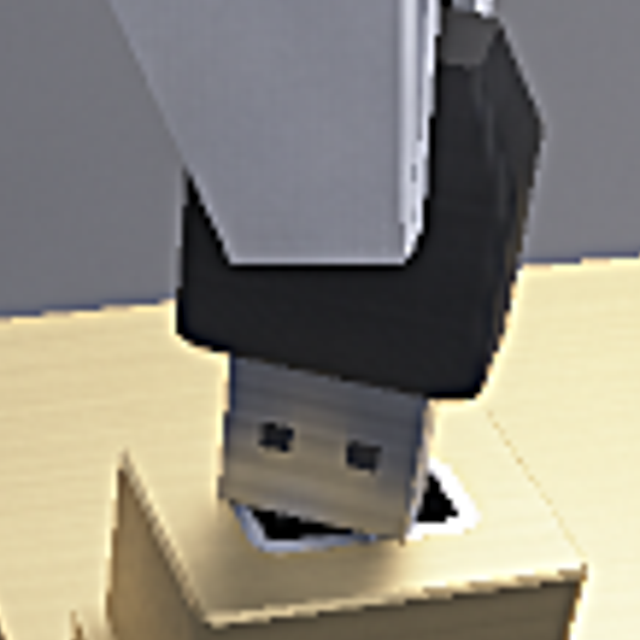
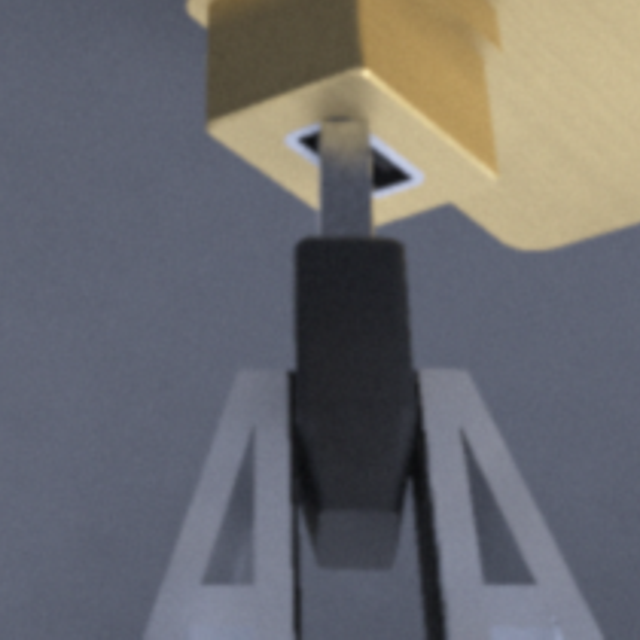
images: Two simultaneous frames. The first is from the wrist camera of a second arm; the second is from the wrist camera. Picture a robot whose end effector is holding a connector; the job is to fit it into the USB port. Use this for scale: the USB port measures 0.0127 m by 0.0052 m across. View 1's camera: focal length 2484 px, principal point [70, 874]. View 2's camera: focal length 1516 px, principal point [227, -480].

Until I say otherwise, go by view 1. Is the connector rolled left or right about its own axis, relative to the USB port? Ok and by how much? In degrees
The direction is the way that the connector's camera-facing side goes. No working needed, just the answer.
left, 34°
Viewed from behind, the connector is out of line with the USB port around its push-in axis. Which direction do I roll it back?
Counterclockwise
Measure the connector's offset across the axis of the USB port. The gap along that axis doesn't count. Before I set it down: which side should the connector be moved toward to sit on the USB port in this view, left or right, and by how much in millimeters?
Right, 2.0 millimeters
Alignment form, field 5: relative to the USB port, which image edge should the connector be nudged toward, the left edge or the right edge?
Right edge
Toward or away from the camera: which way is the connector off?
Toward the camera
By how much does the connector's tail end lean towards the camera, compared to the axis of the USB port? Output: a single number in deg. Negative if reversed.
1
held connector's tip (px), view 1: [319, 502]
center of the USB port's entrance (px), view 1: [351, 505]
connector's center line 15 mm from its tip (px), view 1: [346, 291]
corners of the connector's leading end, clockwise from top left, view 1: [235, 460], [422, 503], [405, 545], [215, 501]
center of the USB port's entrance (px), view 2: [355, 158]
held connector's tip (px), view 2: [343, 154]
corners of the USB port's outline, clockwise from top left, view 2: [294, 138], [341, 121], [415, 178], [368, 193]
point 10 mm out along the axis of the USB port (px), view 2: [362, 267]
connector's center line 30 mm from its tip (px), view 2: [356, 521]
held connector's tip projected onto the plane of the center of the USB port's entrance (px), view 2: [342, 149]
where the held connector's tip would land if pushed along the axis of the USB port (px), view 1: [317, 509]
